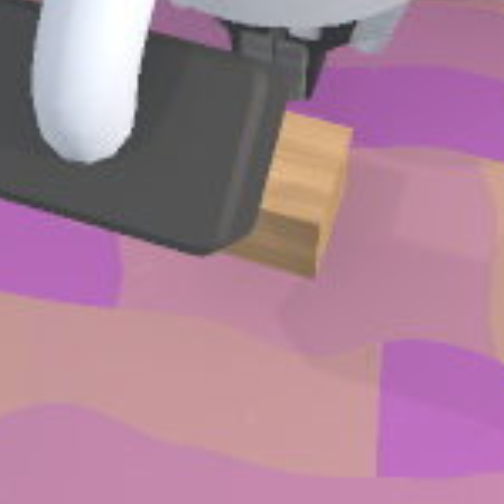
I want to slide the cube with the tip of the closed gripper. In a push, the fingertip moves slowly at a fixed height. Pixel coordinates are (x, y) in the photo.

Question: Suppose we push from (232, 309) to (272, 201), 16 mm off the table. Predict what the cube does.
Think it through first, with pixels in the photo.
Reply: In the photo, it goes mostly up.
The center of mass is at (278, 190). Projected to the push's height, it's at (278, 182).
The push's line passes through the center of mass.
Pushing up, through the center of mass, slides it with almost no turn.
Answer: It slides along with almost no turn.
